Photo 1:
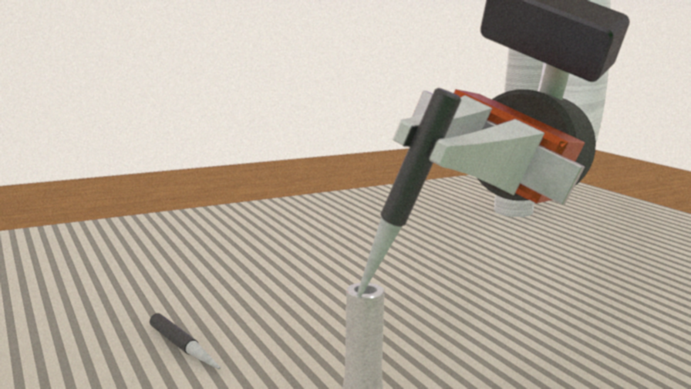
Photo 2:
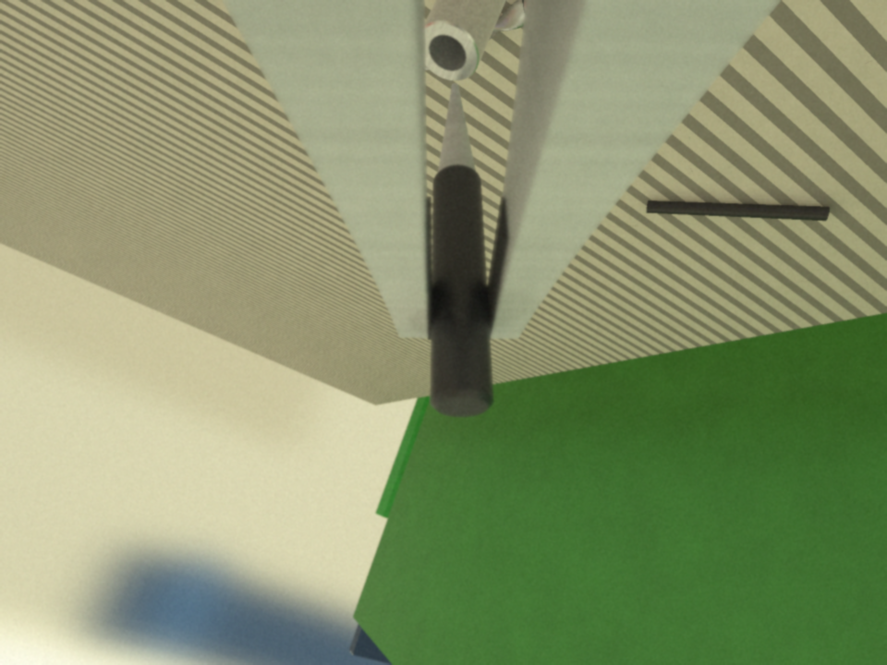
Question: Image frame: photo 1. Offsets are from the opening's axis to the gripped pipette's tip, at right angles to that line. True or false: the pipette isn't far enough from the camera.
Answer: True
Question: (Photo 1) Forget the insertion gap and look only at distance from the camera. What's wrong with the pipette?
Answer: Too close to the camera.
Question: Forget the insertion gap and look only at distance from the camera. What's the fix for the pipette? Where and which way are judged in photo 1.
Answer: Move it away from the camera.
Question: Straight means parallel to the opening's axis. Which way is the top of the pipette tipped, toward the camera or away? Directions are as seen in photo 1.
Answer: toward
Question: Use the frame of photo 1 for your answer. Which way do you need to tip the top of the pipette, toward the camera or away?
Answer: away
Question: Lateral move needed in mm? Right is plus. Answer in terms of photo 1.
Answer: 3 mm
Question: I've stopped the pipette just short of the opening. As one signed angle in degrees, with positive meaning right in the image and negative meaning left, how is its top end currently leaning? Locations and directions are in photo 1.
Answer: 20.8°
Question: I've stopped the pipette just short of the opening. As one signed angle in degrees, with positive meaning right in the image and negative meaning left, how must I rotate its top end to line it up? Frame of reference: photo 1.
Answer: -20.8°
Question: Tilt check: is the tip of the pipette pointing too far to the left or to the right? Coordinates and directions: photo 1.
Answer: left
